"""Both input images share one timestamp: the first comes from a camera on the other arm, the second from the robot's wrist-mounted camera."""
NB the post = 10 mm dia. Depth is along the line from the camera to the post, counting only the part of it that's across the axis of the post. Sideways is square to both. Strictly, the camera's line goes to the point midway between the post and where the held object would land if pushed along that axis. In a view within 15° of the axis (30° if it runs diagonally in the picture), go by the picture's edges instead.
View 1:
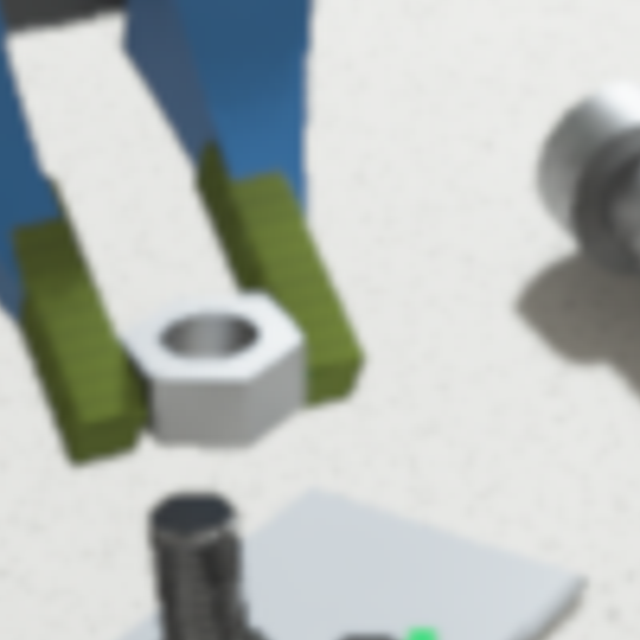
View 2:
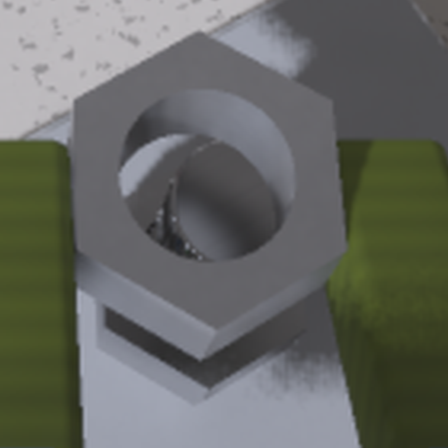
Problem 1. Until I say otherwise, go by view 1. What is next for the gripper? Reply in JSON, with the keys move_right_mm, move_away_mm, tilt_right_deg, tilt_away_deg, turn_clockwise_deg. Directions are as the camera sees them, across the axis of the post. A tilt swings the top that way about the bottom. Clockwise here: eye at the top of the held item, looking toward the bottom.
{"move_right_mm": -3.4, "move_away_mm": -4.5, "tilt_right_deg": -2, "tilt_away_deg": 1, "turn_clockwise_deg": 0}

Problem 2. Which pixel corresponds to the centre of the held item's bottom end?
(214, 409)

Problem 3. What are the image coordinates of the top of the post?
(191, 512)

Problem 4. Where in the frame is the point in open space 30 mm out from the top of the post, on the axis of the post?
(165, 246)

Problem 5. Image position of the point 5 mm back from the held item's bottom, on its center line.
(212, 366)

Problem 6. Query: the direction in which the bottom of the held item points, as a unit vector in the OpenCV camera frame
[-0.06, 0.85, 0.53]

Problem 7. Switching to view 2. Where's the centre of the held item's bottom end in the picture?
(192, 213)

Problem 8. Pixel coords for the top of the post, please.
(239, 203)

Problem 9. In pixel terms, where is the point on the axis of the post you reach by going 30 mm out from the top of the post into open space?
(321, 59)

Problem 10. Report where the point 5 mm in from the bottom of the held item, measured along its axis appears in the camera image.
(200, 190)

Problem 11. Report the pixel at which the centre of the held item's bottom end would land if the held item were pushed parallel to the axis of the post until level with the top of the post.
(175, 247)

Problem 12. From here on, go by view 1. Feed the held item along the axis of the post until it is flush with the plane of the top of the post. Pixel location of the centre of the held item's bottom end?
(222, 485)
